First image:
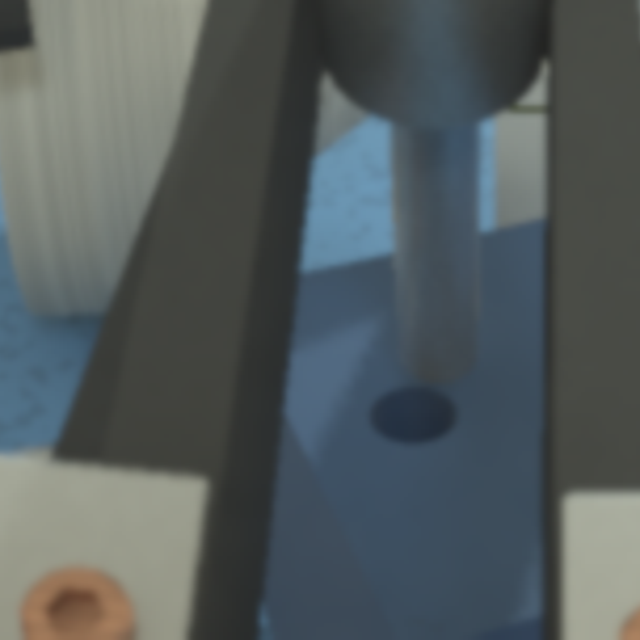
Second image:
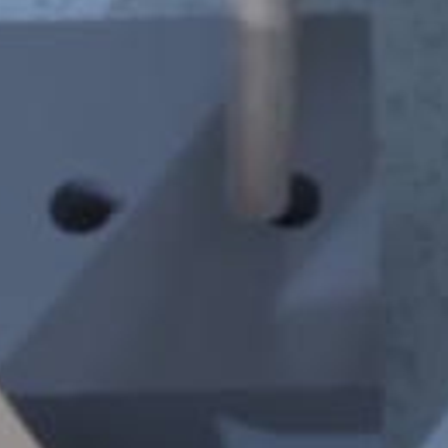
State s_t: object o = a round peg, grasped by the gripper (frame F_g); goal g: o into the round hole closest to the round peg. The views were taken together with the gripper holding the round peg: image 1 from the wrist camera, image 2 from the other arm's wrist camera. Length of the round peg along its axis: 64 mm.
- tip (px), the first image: [438, 351]
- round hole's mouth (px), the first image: [413, 414]
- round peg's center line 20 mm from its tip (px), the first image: [436, 198]
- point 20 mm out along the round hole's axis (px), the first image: [405, 216]
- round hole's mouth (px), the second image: [289, 200]
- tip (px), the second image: [258, 198]
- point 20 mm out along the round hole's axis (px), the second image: [278, 97]
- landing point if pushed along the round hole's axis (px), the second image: [261, 217]
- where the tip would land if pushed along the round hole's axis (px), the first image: [439, 391]
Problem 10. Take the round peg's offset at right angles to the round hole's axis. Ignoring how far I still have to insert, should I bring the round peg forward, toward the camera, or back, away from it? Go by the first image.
I should bring it forward.
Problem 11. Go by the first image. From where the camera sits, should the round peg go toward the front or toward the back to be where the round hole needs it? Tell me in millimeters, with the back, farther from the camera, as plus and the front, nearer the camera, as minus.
-2.9 mm
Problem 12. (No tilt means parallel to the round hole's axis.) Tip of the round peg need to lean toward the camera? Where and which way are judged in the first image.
Yes
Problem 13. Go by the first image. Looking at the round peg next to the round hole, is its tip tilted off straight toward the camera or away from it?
Its tip is tilted off away from the camera.
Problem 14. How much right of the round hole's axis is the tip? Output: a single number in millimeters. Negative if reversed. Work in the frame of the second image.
-3.2
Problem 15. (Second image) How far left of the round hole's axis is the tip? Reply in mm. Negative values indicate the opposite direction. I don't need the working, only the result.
3.2
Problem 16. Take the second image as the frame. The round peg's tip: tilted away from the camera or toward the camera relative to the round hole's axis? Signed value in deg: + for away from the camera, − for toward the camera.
-15
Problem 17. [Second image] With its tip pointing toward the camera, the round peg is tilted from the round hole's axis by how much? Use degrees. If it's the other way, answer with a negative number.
15
